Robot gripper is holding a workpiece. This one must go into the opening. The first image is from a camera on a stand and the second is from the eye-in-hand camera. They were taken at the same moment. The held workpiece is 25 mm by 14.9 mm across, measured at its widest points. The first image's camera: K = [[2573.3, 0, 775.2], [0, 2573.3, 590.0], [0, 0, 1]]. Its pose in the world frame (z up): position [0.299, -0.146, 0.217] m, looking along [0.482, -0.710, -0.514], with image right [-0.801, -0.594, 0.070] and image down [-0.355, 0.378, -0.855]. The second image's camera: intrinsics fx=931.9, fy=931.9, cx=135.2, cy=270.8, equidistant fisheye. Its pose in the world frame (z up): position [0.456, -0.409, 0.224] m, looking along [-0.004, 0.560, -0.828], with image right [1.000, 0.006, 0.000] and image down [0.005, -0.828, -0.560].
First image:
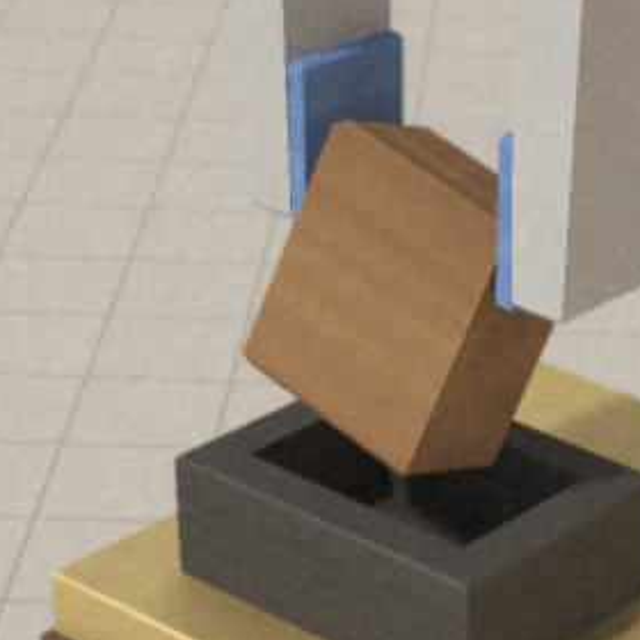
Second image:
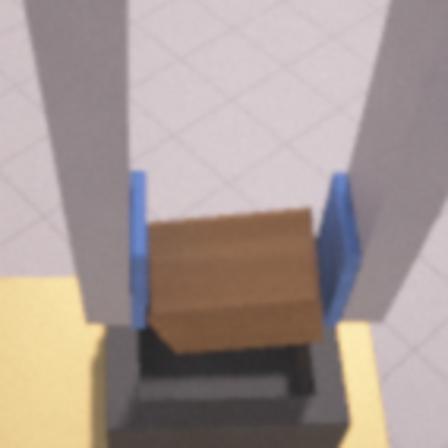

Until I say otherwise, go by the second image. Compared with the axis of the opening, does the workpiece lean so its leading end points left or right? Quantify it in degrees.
right, 8 deg
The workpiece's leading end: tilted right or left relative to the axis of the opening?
right
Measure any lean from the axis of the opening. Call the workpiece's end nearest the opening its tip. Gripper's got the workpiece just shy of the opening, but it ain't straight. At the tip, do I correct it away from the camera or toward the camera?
Toward
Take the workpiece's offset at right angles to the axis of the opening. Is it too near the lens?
No
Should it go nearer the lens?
Yes
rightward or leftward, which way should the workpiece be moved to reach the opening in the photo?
leftward
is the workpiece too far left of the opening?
no
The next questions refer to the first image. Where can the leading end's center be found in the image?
[364, 416]
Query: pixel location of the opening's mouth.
[417, 466]
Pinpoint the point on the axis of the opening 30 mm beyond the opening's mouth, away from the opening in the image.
[417, 210]
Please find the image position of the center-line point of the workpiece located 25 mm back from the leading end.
[451, 209]
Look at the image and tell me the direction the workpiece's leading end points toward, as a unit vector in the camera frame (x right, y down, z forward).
[-0.42, 0.84, 0.35]
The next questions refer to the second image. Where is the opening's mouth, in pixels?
[224, 345]
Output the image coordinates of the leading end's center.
[247, 305]
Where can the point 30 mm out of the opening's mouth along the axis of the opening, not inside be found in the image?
[240, 246]
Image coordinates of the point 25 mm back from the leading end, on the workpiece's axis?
[232, 268]
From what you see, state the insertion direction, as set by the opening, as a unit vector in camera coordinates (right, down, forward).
[0.00, 0.56, 0.83]
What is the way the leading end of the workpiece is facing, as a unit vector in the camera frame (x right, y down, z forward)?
[0.20, 0.25, 0.95]
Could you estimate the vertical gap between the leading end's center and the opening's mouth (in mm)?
6.4 mm
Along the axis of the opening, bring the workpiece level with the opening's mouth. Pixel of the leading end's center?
[243, 324]
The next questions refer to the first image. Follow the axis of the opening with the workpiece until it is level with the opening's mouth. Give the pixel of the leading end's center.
[365, 468]
